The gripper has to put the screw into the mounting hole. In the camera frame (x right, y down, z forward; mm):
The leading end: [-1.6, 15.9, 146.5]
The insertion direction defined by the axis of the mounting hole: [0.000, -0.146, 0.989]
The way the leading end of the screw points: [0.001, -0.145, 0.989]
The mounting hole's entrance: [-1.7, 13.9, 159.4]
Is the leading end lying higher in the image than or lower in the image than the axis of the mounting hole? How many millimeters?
0 mm
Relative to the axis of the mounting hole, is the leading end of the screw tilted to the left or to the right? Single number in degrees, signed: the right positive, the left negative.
0
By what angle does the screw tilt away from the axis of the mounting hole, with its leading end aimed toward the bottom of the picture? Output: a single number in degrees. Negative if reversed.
0
